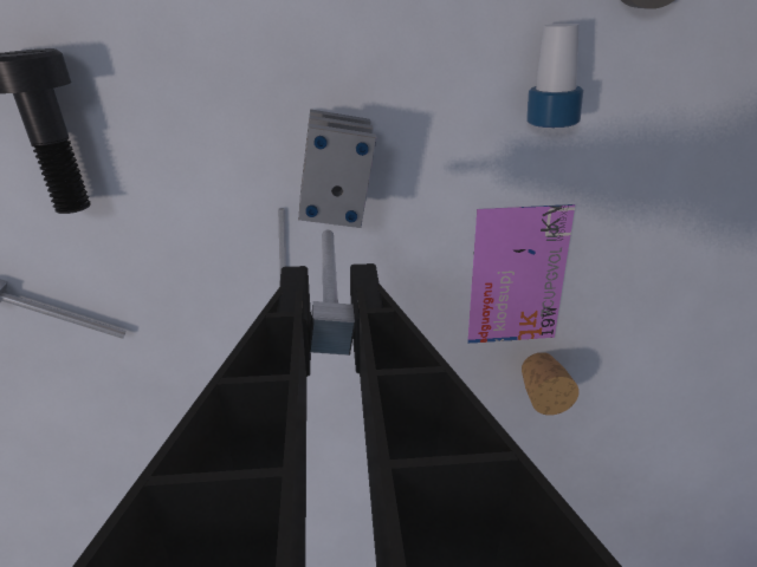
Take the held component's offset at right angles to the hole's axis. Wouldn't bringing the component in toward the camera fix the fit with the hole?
Yes
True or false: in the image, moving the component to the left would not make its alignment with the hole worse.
False
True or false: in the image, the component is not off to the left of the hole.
False
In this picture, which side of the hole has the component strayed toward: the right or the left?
It has strayed toward the left.
